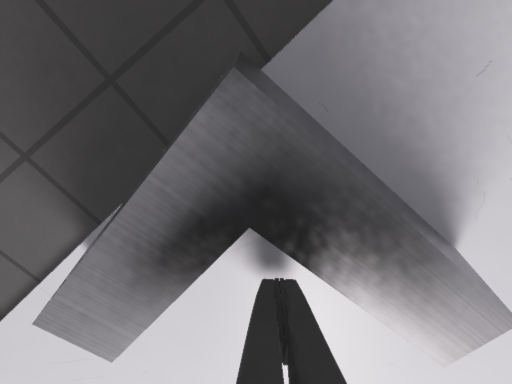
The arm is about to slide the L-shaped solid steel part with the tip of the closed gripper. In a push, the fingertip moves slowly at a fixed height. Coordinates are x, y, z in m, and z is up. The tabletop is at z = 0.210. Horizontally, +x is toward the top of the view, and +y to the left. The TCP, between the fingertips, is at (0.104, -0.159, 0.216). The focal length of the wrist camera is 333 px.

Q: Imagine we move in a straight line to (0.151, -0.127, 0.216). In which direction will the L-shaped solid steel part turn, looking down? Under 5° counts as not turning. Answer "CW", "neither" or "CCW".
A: CW
